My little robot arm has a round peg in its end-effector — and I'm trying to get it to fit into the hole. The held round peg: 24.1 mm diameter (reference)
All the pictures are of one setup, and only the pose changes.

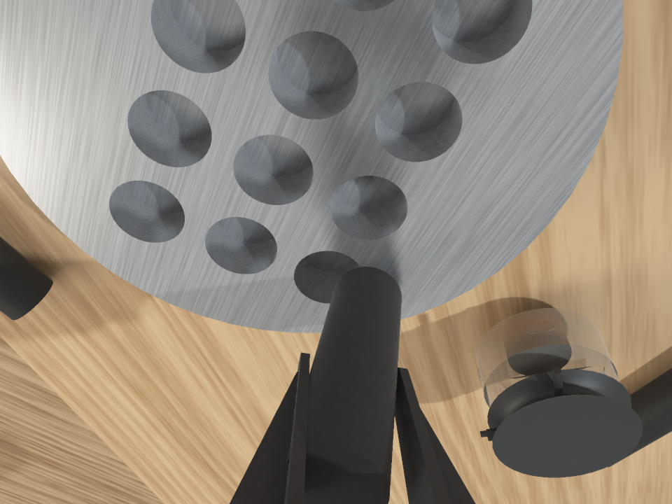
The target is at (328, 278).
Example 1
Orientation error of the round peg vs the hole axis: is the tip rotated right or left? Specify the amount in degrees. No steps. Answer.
6° right
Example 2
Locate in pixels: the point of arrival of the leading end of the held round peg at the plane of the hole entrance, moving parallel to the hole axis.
(367, 291)
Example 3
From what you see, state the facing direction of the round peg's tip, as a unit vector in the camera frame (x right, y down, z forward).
[0.14, -0.41, 0.90]

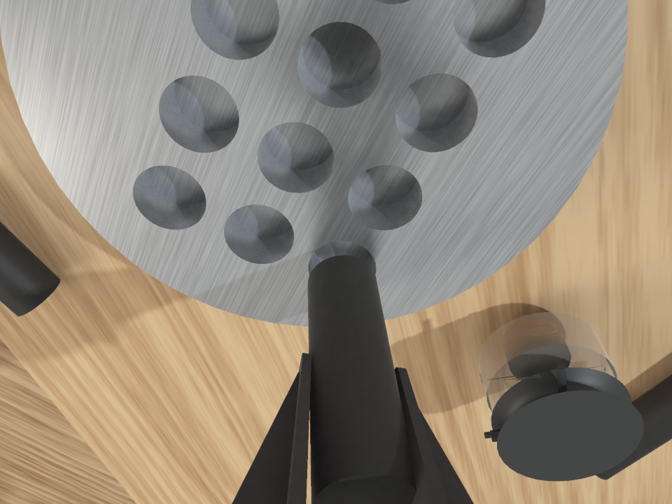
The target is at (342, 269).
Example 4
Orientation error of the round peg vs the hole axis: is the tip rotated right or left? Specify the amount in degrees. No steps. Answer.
5° left
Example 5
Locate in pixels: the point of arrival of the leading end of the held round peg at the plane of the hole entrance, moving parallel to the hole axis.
(342, 269)
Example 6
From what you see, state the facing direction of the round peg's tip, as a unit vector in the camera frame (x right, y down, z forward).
[-0.05, -0.53, 0.85]

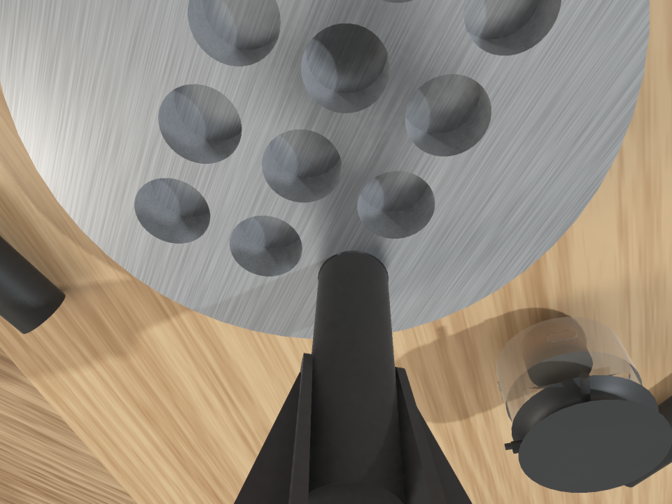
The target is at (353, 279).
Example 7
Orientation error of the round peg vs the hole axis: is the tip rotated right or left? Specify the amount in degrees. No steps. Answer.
0°
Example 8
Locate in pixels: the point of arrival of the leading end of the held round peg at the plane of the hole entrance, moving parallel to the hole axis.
(353, 279)
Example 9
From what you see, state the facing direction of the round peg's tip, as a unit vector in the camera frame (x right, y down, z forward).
[0.03, -0.56, 0.83]

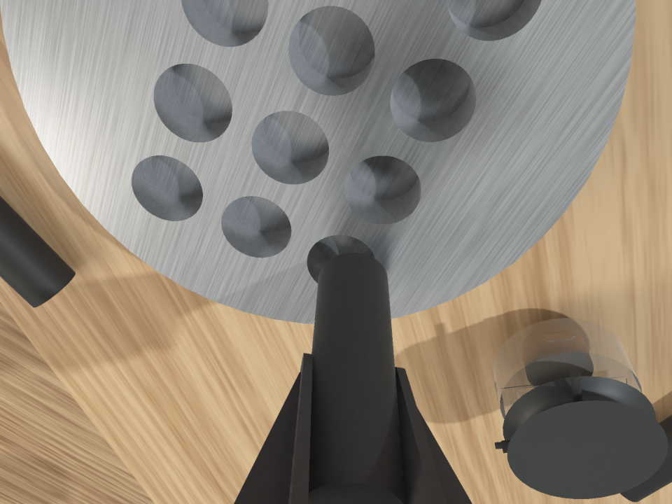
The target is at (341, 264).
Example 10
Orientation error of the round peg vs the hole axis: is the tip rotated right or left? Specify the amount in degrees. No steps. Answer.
5° left
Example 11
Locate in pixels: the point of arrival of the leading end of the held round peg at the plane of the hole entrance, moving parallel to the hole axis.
(354, 273)
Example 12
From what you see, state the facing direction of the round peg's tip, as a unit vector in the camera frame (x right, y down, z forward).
[0.03, -0.56, 0.83]

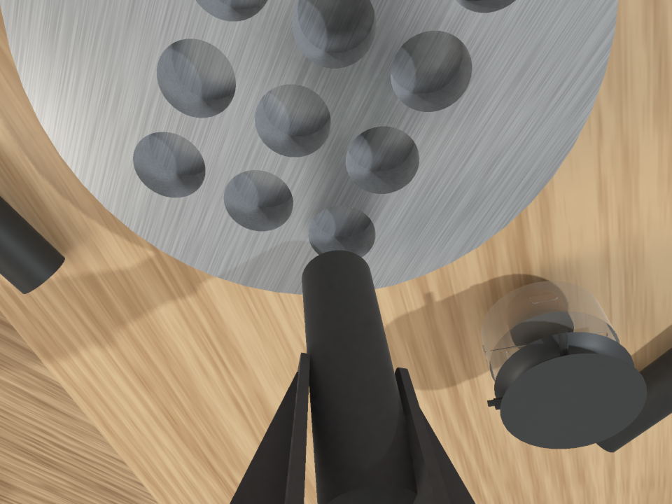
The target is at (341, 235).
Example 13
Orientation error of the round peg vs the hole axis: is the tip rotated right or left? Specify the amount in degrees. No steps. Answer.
7° left
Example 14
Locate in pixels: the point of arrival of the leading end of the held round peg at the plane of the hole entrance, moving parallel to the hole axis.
(337, 250)
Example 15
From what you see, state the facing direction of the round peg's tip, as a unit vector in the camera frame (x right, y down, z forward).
[-0.09, -0.58, 0.81]

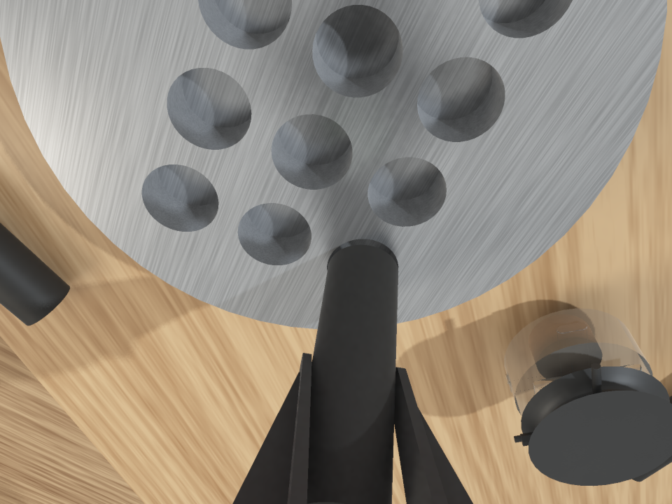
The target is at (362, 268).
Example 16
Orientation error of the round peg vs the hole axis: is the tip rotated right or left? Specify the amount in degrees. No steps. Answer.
5° right
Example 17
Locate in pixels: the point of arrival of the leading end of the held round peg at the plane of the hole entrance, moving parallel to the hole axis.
(362, 268)
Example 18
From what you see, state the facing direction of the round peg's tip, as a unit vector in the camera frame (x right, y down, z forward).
[0.11, -0.65, 0.75]

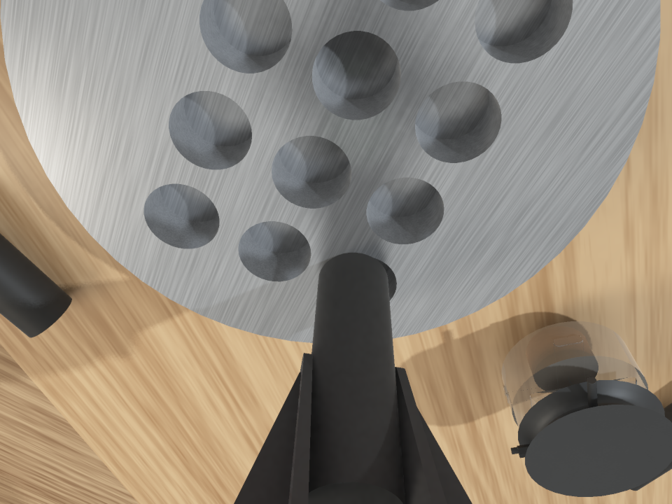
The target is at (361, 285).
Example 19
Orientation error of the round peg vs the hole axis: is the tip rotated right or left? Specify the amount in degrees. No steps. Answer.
0°
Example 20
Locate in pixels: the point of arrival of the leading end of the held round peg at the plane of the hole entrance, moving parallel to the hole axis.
(353, 280)
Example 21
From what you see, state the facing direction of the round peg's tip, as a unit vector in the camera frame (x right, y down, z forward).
[0.03, -0.56, 0.83]
